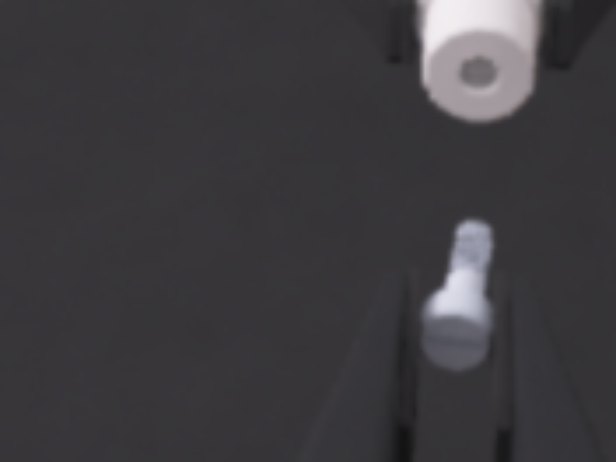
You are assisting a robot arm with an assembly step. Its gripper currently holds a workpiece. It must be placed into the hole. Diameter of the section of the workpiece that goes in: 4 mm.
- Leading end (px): (475, 235)
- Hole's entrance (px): (479, 75)
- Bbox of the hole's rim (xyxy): [460, 59, 498, 91]
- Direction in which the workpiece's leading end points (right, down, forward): [0.12, -0.48, 0.87]
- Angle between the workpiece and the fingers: 7.0°
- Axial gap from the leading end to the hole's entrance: 26.1 mm
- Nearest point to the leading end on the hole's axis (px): (477, 203)
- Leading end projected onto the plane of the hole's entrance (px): (476, 106)

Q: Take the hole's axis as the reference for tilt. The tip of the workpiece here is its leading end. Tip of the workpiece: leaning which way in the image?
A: Right

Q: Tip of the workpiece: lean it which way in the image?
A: Left

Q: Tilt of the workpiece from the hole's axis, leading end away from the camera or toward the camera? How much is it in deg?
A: Away, 5.5°

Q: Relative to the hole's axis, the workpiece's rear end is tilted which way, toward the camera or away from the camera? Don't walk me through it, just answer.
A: Toward

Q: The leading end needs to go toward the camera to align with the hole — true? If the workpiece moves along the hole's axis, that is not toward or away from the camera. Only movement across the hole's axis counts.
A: Yes

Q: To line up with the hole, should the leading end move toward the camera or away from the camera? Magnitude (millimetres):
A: Toward, 4.4 mm
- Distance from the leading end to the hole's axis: 4.4 mm
